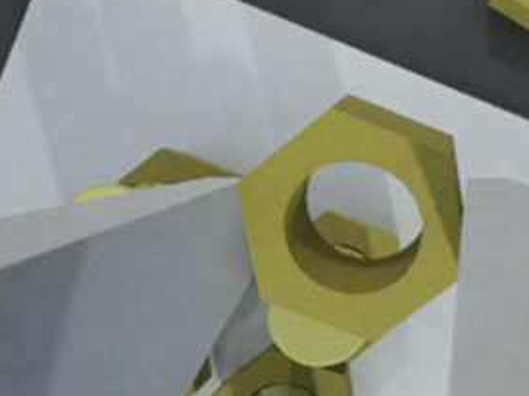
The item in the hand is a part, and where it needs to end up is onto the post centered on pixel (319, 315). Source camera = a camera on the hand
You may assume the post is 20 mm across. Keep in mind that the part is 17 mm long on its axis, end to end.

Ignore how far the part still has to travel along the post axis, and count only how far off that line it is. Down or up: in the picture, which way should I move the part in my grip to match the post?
down
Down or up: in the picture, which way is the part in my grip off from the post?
up
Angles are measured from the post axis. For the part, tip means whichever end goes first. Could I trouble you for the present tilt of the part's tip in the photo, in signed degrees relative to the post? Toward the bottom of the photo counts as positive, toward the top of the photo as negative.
-14°
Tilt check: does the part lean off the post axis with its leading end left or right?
Right
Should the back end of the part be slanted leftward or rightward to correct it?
It should be slanted rightward.
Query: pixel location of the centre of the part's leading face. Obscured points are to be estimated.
(367, 201)
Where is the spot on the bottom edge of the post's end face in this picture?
(319, 363)
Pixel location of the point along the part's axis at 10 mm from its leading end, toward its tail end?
(359, 217)
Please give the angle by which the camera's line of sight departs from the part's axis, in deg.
16
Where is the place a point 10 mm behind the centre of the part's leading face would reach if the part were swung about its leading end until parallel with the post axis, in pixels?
(365, 202)
